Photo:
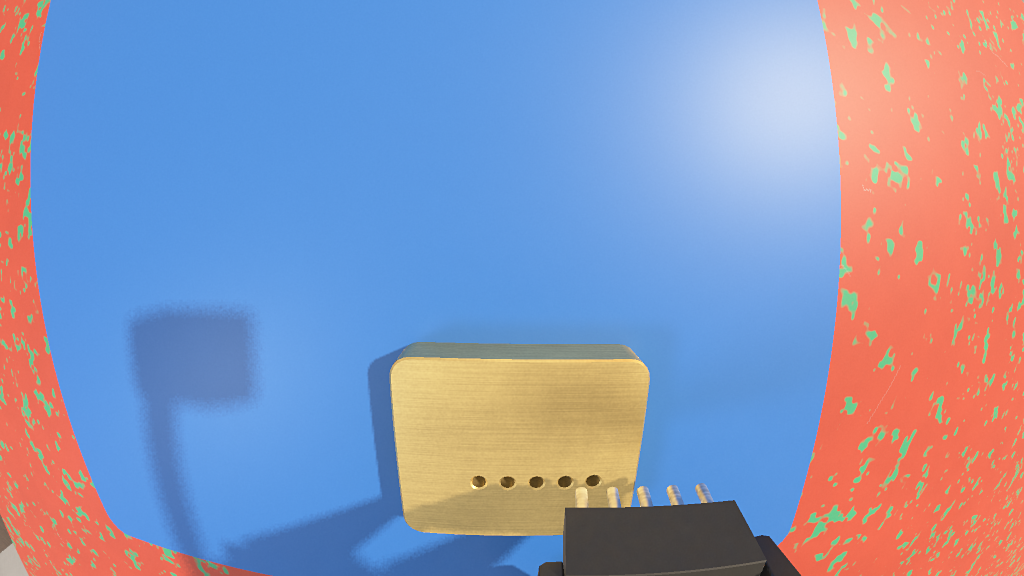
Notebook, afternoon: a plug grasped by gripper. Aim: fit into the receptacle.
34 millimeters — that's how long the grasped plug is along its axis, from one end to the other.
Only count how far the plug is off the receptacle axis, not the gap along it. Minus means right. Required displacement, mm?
26.7 mm
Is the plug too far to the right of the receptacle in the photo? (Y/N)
Y
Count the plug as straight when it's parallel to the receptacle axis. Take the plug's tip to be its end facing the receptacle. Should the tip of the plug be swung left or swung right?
It should be swung left.
